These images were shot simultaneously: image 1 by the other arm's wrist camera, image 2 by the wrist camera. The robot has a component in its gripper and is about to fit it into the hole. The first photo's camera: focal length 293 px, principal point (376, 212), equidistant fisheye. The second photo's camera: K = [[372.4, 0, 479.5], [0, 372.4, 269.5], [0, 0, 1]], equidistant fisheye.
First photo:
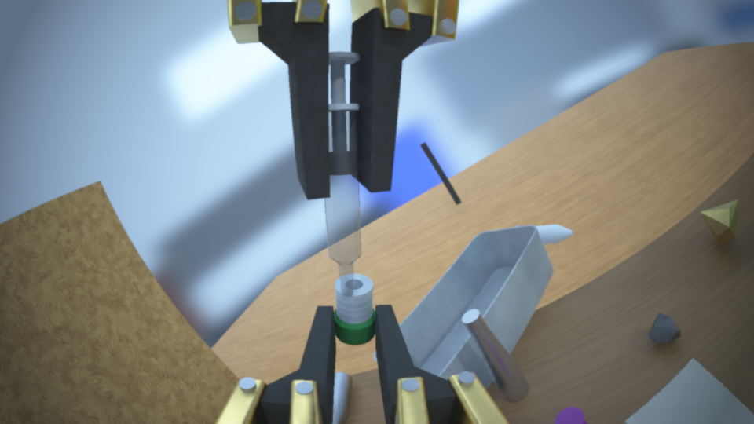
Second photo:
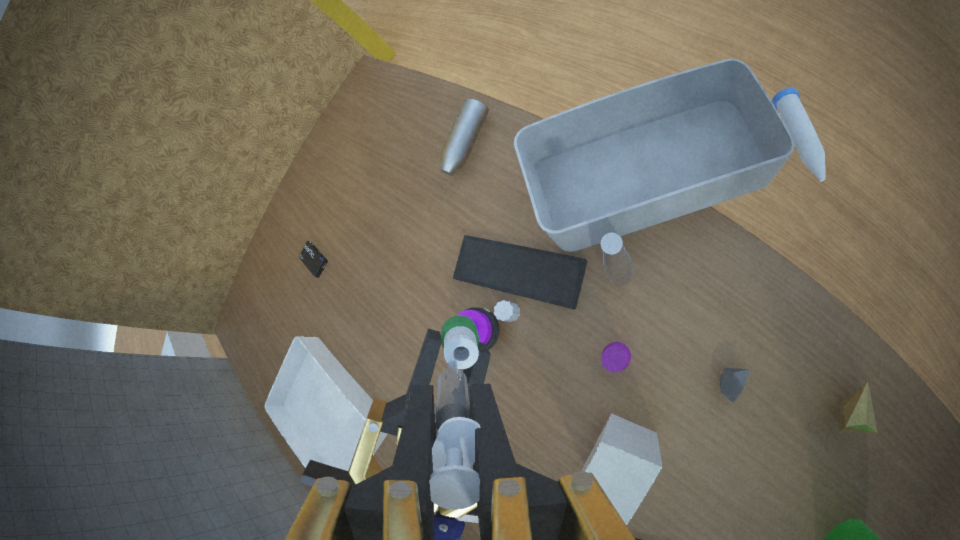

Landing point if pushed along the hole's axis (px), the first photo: (347, 294)
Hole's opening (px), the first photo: (353, 284)
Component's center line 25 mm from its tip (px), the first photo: (343, 228)
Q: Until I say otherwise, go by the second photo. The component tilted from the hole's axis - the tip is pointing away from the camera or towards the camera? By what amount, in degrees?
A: 4.1° away
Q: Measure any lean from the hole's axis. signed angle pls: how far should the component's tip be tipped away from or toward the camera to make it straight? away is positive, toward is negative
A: -4.1°
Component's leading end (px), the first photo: (347, 293)
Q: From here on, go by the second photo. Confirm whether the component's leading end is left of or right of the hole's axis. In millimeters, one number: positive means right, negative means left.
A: -4
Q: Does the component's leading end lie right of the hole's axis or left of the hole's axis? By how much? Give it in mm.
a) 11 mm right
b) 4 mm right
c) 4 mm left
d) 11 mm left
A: c
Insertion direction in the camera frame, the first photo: [-0.02, 0.93, 0.37]
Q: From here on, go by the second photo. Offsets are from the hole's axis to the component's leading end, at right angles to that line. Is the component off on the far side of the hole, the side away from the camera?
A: Yes
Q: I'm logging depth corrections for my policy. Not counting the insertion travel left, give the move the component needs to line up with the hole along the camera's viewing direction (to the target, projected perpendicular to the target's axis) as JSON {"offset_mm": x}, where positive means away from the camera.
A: {"offset_mm": -5}
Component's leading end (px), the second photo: (452, 365)
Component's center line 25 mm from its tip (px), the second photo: (452, 391)
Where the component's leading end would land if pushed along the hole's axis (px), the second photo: (452, 365)
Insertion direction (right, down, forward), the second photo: [-0.09, -0.20, 0.98]
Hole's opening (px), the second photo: (461, 353)
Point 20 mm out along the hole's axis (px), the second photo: (463, 376)
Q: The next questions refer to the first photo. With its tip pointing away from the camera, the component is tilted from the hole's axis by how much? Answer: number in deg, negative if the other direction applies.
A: -3.7
